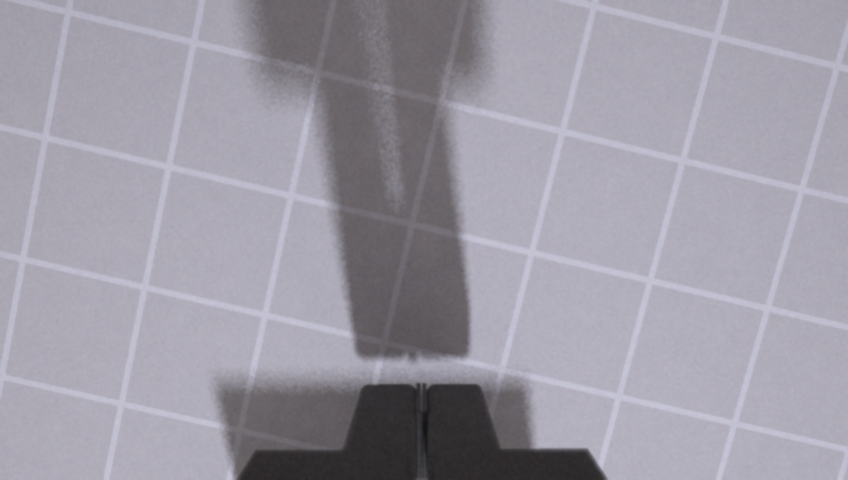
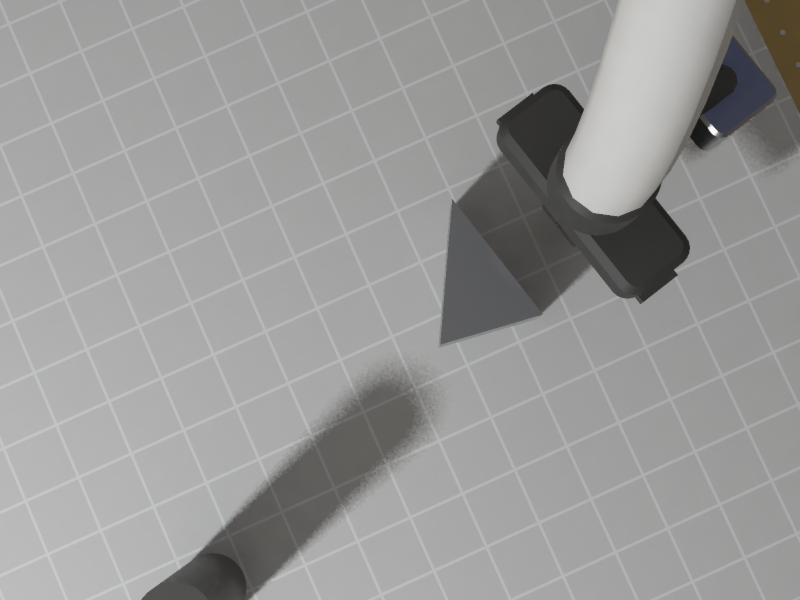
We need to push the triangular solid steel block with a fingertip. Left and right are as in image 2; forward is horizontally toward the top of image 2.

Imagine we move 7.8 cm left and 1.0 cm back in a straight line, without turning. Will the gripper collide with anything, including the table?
Yes.
